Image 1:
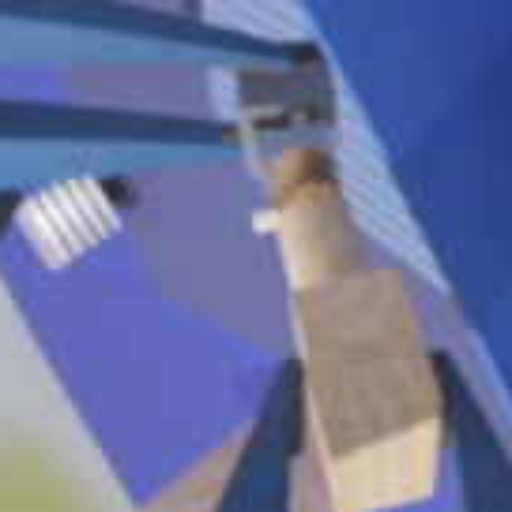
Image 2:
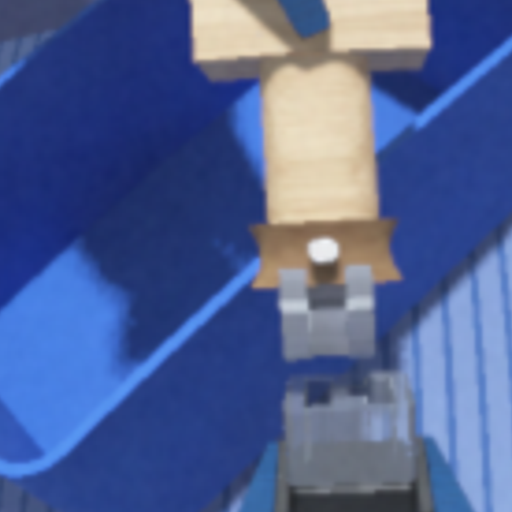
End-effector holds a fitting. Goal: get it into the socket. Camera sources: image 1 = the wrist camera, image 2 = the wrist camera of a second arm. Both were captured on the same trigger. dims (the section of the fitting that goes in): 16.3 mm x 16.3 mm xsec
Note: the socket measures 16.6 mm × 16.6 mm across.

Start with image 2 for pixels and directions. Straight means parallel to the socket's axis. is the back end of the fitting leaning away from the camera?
yes

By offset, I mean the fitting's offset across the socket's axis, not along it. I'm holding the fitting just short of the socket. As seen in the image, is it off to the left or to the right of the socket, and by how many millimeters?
To the left, 3 mm
